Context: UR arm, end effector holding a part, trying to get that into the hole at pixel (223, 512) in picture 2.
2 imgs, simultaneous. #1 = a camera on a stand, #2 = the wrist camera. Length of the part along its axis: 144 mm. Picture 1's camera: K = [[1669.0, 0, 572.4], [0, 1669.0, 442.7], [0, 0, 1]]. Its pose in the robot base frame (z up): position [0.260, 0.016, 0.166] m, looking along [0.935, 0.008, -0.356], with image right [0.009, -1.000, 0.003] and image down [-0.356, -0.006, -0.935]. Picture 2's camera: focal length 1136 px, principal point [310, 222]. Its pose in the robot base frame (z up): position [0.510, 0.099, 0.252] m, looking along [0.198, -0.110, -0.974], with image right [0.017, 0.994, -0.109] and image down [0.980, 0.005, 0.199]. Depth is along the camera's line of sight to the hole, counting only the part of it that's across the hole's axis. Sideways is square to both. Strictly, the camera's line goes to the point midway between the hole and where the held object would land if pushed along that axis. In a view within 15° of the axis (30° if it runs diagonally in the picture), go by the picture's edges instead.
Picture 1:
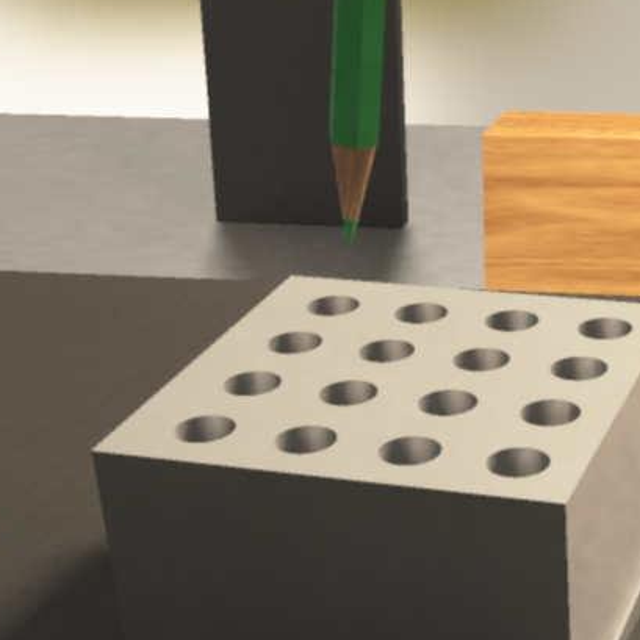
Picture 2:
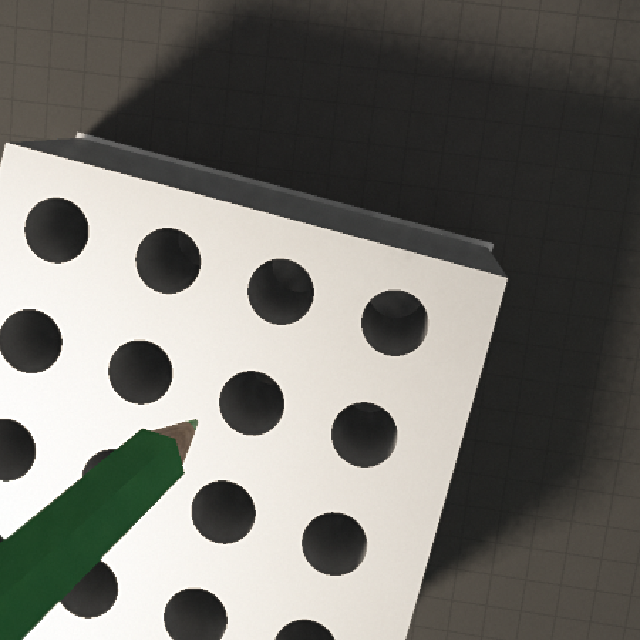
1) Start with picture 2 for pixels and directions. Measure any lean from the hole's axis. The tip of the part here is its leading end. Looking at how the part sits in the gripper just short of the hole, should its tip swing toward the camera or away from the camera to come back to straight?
Its tip should swing 4° away from the camera.
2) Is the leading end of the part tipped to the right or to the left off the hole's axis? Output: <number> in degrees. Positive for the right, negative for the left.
6
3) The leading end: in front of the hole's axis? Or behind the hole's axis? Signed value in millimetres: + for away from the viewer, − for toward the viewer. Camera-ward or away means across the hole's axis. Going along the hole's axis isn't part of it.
-24.2
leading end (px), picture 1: [349, 241]
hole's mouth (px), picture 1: [386, 350]
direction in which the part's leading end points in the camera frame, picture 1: [-0.10, 0.89, 0.44]
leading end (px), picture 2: [195, 422]
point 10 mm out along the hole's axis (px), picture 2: [214, 531]
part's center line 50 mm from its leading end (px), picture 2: [60, 545]
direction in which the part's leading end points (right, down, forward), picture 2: [0.21, -0.11, 0.97]
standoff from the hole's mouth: 35.1 mm
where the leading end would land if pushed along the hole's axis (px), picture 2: [229, 372]
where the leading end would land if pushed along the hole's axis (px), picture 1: [364, 404]
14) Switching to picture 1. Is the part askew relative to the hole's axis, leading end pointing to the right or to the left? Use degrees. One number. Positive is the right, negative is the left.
-7
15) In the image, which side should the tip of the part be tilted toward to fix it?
Right
